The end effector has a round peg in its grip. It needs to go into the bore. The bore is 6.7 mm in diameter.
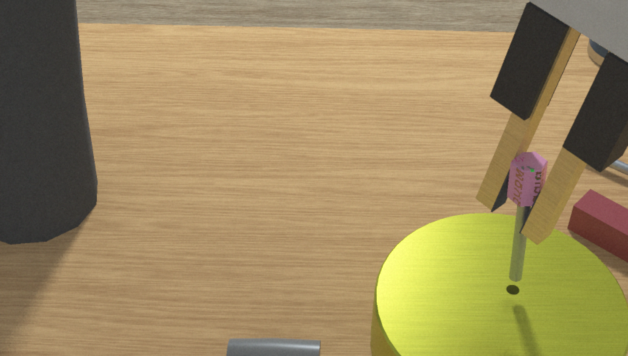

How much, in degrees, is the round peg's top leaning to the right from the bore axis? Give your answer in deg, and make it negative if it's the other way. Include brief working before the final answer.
Leading end at (515, 277)
50 mm back along its center line: (524, 199)
If it were straight, that would be at (532, 204)
The difference has a component of 8.6 px to the left
At about 2.22 px/mm, that's 8.6 / 2.22 = 3.9 mm
Its top leans asin(3.9 / 50) = 4° that way, so its leading end points to the right
Final answer: -4

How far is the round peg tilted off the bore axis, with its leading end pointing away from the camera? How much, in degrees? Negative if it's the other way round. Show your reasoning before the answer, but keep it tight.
Leading end at (515, 277)
50 mm back along its center line: (524, 199)
If it were straight, that would be at (532, 204)
The difference has a component of 3.9 px further from the camera
At about 1.48 px/mm, that's 3.9 / 1.48 = 2.6 mm
Its top leans asin(2.6 / 50) = 3° that way, so its leading end points nearer to the camera
Final answer: -3

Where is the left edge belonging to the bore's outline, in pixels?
(506, 288)

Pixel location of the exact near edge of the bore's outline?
(511, 294)

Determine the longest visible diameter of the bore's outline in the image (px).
14 px

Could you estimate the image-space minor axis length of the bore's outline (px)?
10 px

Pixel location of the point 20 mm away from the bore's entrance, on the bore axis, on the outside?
(519, 262)

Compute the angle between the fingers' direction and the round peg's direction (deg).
14 degrees

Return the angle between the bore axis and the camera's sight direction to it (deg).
42 degrees

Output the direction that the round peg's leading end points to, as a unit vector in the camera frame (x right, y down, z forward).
[0.04, 0.78, 0.62]

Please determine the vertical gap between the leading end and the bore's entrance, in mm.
10.5 mm

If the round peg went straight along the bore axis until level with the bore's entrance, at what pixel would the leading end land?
(512, 291)

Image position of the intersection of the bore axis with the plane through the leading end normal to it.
(516, 275)
